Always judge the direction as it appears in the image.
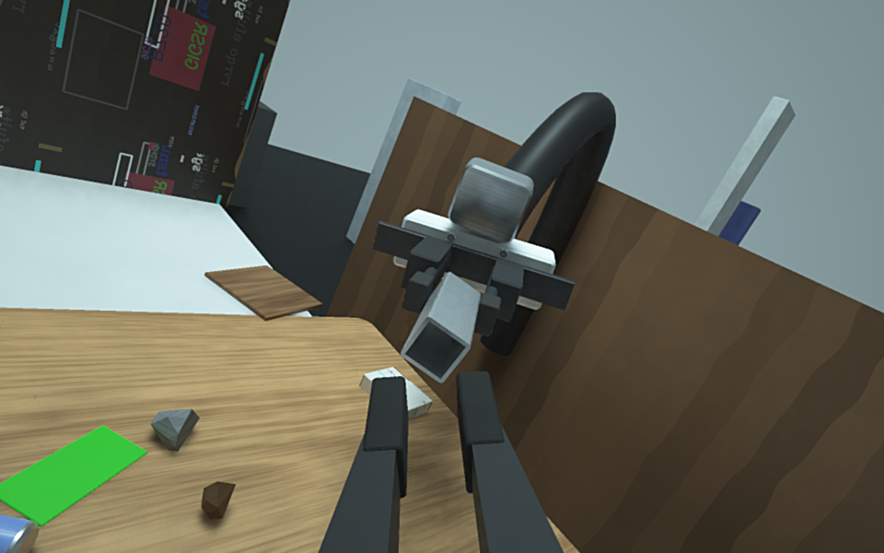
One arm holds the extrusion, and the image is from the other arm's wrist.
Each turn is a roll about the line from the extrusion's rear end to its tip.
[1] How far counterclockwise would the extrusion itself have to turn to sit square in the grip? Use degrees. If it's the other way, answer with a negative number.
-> 19.1
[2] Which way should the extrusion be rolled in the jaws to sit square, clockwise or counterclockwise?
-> Counterclockwise
